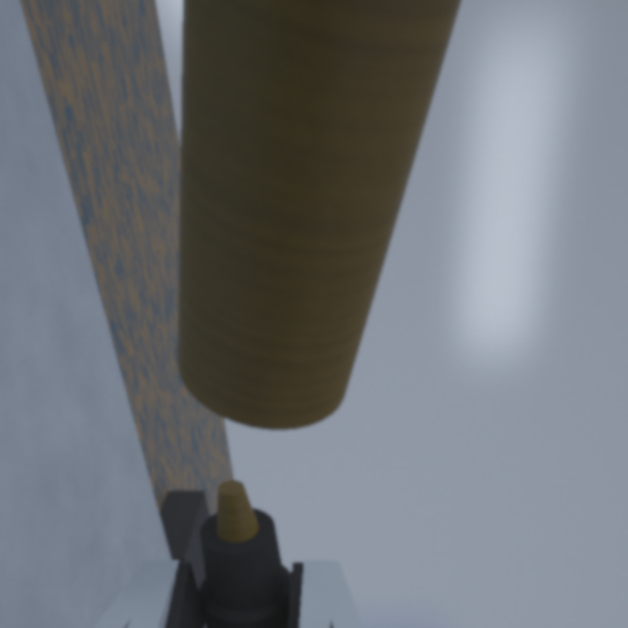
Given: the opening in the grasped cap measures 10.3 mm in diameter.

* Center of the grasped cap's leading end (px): (264, 372)
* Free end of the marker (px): (231, 487)
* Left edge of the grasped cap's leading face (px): (177, 367)
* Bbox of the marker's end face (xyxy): [217, 479, 244, 495]
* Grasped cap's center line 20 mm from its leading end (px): (309, 81)
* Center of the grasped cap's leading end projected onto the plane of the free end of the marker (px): (280, 535)
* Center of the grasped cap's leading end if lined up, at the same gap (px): (206, 333)

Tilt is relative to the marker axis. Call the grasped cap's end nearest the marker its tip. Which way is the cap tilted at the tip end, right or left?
Left

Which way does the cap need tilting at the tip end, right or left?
Right

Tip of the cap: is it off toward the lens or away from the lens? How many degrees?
Away from the lens, 16°

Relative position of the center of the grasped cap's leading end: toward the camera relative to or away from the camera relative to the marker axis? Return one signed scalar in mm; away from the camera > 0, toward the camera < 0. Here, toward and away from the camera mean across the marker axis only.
-9.4

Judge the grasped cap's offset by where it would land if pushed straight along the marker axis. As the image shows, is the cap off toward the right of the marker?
Yes

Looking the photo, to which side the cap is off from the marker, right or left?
Right
